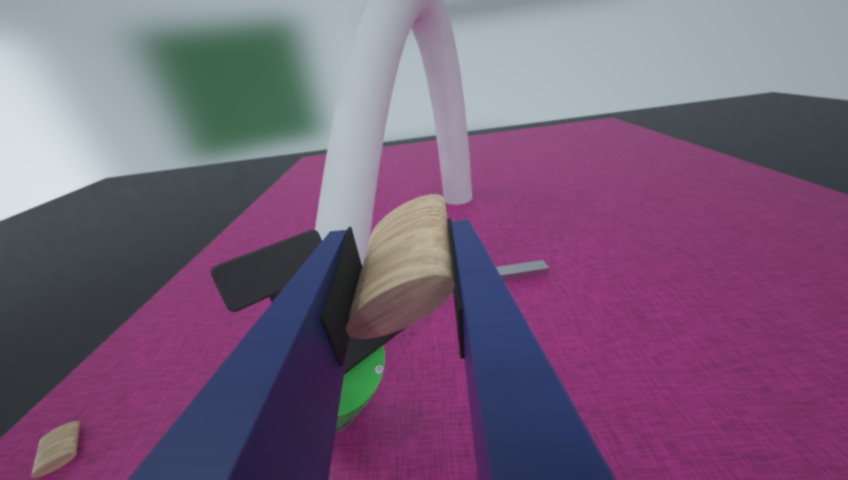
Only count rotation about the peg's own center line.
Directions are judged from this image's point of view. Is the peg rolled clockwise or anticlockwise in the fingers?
anticlockwise
